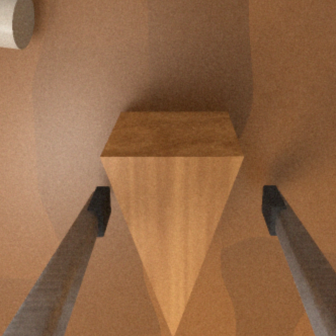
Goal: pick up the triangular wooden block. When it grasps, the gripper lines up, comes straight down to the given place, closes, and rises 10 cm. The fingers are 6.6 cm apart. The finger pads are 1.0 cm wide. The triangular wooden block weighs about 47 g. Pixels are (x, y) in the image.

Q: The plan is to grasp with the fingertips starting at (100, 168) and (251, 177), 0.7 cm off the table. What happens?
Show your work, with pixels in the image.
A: Way in: clear.
The fingers overlap it by 3.8 cm from their tips.
Width at the pads: 3.3 cm
Once gripped, the pads press on it about 15° from head-on.
Weight: about 47 g
Center of mass: (173, 189), 0.1 cm horizontally from the middle of where it's gripped
The pads can hold that.
Answer: It's held firmly, and lifts cleanly.
